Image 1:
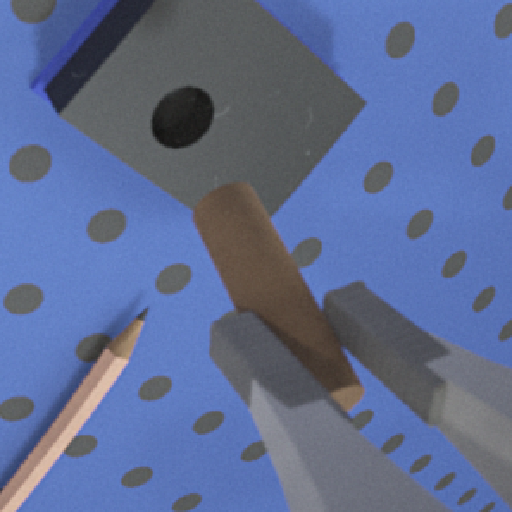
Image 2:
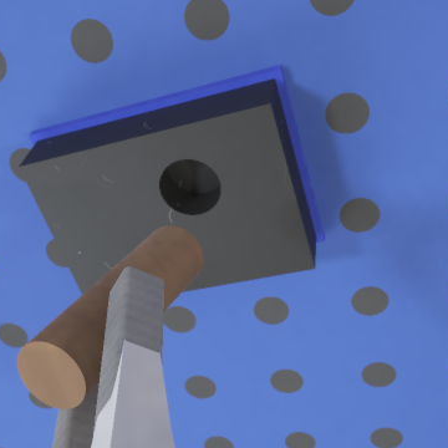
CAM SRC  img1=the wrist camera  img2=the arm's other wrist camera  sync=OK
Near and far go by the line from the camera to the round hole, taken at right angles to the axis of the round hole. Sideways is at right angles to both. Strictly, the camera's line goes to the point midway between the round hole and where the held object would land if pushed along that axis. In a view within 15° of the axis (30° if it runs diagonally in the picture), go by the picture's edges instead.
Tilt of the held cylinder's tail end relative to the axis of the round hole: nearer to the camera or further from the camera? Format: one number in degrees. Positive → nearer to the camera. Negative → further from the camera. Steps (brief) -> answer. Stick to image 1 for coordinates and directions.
Tip at (223, 206)
30 mm back along its center line: (289, 333)
If it were straight, that would be at (297, 297)
The difference has a component of 28.6 px further from the camera
At about 3.97 px/mm, that's 28.6 / 3.97 = 7.2 mm
Its tail end leans asin(7.2 / 30) = 14° that way, so its tip points nearer to the camera
=> -14

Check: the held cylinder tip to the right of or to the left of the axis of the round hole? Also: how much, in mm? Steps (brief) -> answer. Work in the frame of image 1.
Tip at (223, 206), round hole at (183, 118)
Gap along the axis ≈ 37.7 mm
Pushed straight in, it lands at (155, 123)
Its miss has a component of 24.3 px to the left
Scale that way ≈ 4.59 px/mm
Offset = 24.3 / 4.59 = 5.3 mm
=> 5.3 mm left
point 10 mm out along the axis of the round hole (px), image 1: (200, 136)
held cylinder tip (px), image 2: (175, 254)
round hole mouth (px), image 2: (190, 187)
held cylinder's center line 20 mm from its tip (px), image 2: (128, 300)
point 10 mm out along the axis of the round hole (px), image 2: (183, 208)
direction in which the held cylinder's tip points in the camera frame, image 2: [0.41, -0.48, 0.77]
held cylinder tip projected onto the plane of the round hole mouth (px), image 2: (202, 167)

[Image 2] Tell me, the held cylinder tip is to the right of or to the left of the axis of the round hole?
right

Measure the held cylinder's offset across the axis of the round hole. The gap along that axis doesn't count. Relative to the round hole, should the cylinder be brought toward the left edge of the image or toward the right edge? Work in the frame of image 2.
It should be brought toward the left edge.
